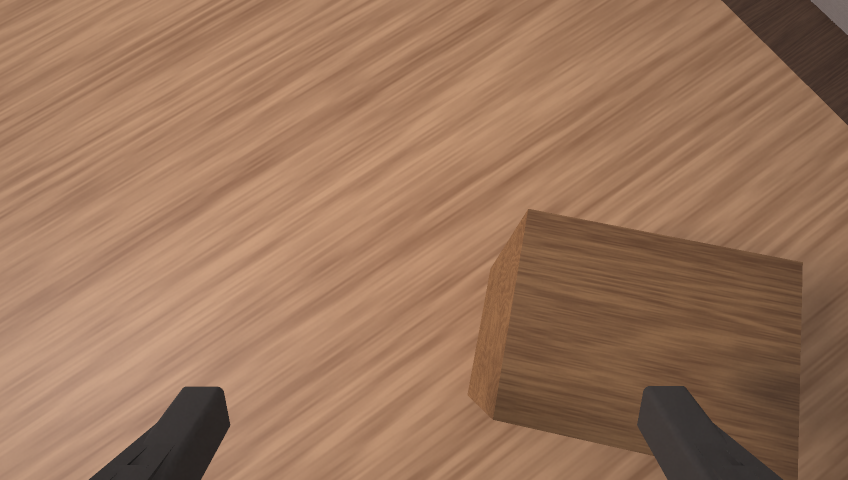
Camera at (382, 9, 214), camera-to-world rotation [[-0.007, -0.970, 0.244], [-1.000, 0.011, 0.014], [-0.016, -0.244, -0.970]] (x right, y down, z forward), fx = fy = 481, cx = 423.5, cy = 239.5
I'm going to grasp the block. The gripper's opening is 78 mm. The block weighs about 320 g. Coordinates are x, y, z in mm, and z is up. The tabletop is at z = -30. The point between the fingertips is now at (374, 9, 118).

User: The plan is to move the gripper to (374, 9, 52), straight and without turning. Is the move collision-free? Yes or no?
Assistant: No
